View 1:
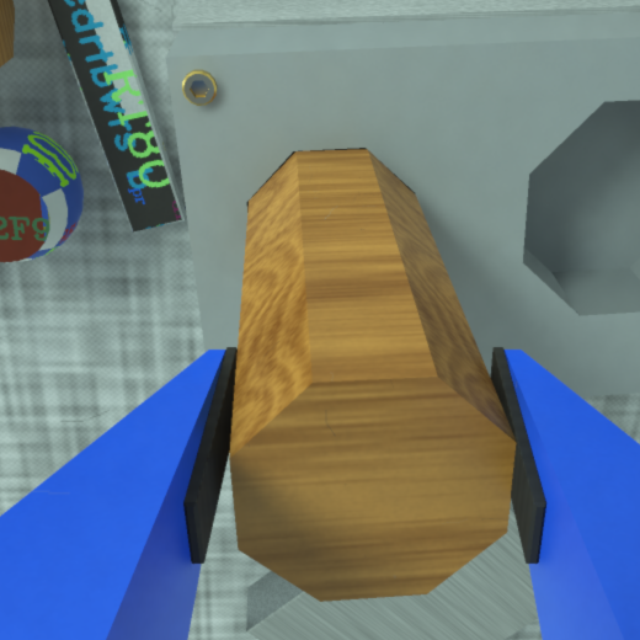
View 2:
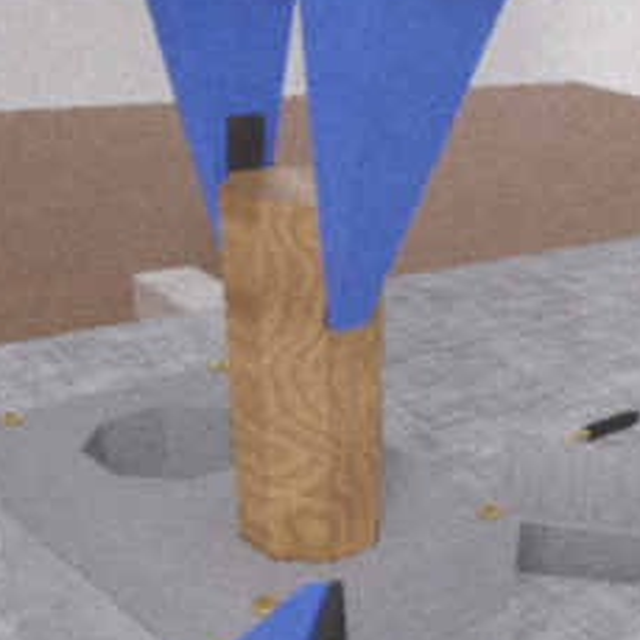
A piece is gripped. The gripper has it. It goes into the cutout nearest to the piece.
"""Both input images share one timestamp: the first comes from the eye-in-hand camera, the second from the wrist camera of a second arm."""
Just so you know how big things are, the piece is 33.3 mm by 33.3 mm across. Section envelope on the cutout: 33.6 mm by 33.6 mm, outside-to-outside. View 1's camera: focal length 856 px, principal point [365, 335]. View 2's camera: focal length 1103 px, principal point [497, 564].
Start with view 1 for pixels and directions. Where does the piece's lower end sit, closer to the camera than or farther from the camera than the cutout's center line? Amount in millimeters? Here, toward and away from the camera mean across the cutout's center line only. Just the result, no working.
0.0 mm
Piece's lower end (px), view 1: [333, 230]
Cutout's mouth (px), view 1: [333, 230]
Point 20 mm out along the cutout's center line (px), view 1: [339, 272]
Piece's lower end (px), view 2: [311, 526]
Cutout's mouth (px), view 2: [311, 527]
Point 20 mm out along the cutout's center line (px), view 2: [310, 454]
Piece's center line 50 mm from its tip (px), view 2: [307, 333]
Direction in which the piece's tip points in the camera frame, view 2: [-0.07, 0.85, 0.52]
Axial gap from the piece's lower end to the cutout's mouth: 0.1 mm
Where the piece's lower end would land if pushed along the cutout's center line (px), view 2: [311, 527]
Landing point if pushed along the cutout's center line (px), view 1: [333, 230]
